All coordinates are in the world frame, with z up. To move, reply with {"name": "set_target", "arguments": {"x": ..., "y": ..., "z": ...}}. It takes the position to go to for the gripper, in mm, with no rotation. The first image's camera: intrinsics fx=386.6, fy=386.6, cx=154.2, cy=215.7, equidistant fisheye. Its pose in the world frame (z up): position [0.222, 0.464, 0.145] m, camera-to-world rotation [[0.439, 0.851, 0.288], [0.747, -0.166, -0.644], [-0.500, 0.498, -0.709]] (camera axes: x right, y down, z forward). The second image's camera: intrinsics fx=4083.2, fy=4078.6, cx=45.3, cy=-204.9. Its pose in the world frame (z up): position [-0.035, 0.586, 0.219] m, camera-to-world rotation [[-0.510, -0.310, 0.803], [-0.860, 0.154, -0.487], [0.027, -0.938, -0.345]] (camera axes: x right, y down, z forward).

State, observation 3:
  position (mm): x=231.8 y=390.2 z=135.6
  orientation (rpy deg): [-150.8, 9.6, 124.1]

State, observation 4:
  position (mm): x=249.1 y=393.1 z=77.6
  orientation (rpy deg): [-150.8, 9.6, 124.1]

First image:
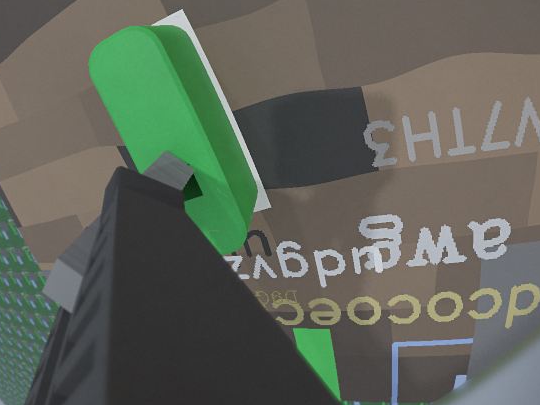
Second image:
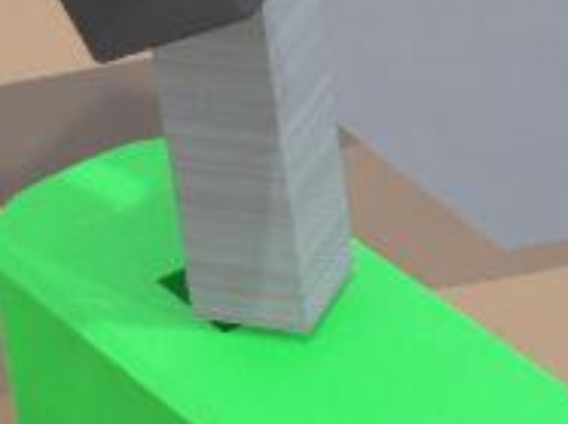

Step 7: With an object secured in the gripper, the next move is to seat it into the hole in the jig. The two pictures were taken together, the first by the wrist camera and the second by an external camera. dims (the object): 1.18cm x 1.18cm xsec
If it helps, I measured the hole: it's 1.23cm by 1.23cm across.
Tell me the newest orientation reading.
[-150.8, 9.6, 124.1]

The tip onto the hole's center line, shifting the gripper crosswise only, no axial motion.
{"name": "set_target", "arguments": {"x": 254.5, "y": 393.3, "z": 77.6}}

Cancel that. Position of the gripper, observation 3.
x=231.8 y=390.2 z=135.6
